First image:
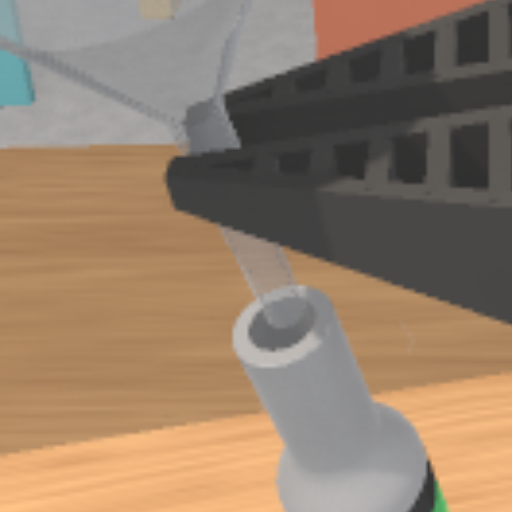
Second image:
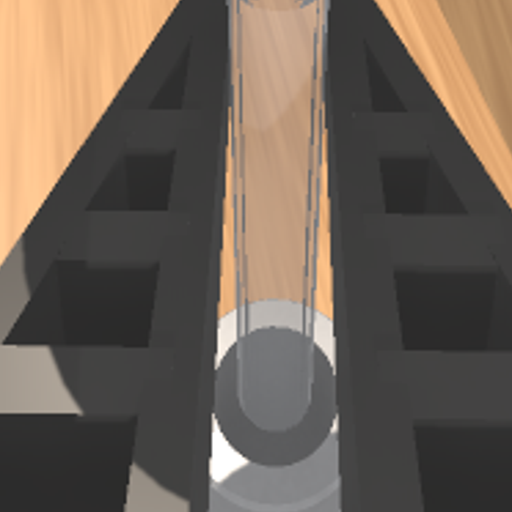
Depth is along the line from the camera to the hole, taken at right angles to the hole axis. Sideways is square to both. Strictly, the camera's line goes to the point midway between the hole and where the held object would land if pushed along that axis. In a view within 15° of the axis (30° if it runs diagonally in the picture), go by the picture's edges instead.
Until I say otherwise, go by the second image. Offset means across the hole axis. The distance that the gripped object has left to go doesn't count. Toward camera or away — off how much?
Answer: 1.6 mm toward the camera.
